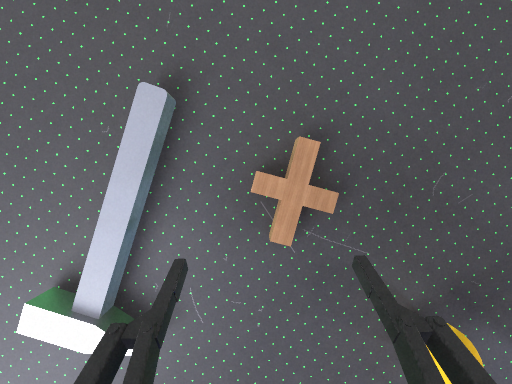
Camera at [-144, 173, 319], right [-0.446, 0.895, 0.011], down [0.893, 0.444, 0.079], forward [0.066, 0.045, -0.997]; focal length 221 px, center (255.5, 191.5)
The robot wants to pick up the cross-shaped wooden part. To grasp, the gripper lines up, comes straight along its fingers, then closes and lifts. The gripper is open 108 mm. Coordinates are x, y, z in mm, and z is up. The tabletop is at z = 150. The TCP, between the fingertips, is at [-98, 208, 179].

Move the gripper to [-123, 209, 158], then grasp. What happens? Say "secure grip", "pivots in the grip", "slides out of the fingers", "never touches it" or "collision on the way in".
secure grip
